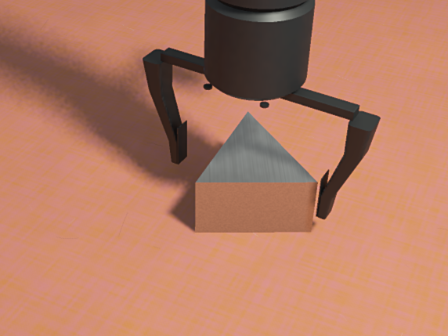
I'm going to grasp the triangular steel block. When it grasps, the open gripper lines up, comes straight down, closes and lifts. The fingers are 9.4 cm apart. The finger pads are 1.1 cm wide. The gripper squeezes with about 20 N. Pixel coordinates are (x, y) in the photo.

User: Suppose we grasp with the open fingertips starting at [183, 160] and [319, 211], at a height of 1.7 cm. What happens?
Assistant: It's held firmly, and lifts cleanly.
